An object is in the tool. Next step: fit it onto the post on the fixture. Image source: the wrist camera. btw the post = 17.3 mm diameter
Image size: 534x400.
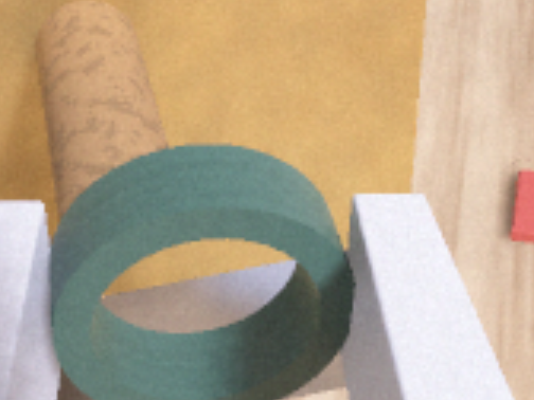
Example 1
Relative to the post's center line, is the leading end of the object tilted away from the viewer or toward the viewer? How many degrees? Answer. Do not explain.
Toward, 1°
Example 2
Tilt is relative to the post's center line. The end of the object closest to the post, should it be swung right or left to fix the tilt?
It should be swung left.
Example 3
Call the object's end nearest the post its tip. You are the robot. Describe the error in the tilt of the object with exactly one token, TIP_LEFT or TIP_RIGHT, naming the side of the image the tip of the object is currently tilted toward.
TIP_RIGHT
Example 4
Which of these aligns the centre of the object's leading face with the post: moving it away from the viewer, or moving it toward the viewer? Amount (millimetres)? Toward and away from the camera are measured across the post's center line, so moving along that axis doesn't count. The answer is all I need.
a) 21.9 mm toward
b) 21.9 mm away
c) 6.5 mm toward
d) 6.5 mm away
d
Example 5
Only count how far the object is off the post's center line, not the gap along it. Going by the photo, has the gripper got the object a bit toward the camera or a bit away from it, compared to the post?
A bit toward the camera, 6.5 mm.
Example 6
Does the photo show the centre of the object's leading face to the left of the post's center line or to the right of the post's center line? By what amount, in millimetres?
Right, 7.5 mm
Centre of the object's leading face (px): (193, 258)
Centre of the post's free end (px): (122, 215)
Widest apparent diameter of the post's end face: 127 px
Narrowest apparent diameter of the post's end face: 97 px
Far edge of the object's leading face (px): (213, 351)
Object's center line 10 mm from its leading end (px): (205, 319)
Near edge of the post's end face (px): (109, 166)
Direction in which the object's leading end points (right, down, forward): [-0.14, -0.67, 0.73]
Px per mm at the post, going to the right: 7.3
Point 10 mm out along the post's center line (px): (132, 263)
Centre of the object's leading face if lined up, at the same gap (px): (142, 311)
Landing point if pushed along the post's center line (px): (167, 165)
